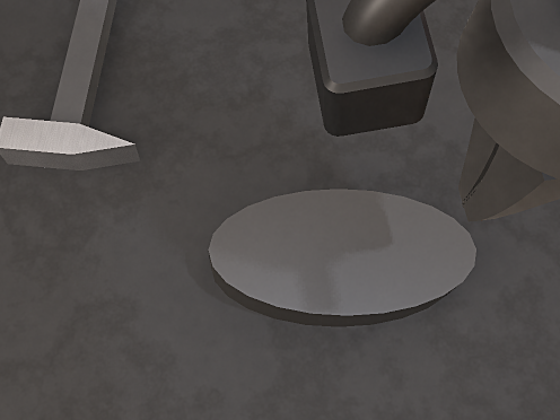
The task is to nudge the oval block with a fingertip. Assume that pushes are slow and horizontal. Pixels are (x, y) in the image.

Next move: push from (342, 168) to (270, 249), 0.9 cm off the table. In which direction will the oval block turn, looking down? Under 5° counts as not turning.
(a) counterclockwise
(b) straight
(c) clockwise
a
